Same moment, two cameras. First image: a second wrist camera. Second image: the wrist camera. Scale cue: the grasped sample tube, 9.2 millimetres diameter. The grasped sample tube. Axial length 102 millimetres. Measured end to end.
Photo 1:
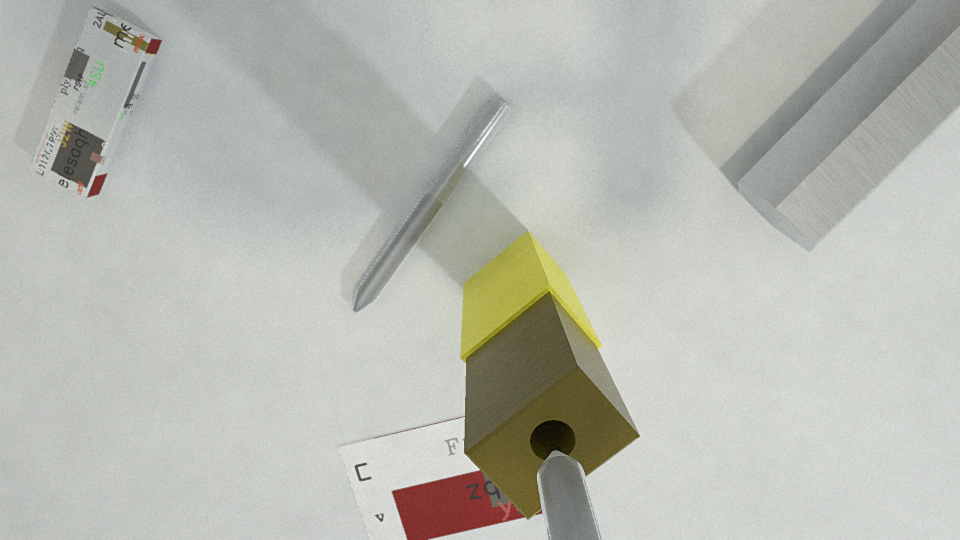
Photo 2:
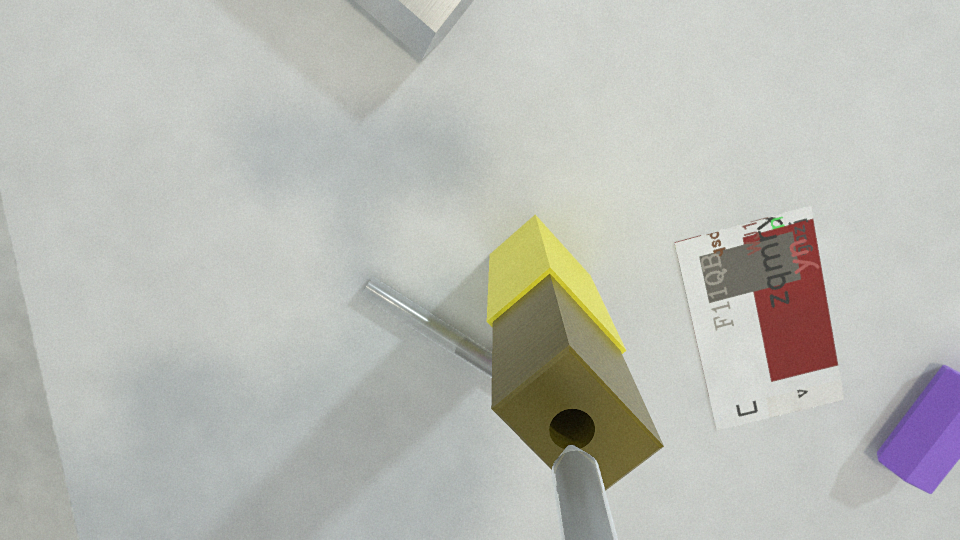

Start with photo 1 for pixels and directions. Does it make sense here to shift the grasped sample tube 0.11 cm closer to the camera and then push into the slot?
No. That move goes the wrong way. Move the grasped sample tube 0.11 cm farther from the camera. Then slide it straight in.
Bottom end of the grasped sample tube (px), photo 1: (555, 455)
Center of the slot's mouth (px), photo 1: (552, 440)
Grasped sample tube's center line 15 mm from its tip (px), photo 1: (565, 497)
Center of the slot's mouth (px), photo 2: (572, 429)
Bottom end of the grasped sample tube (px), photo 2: (571, 450)
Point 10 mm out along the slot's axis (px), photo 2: (577, 453)
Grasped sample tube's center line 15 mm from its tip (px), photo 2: (579, 492)
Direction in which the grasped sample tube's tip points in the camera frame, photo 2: [0.02, -0.26, 0.96]
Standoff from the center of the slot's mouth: 0.80 cm
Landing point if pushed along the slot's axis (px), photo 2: (567, 431)
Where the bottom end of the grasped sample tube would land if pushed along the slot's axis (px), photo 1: (551, 436)
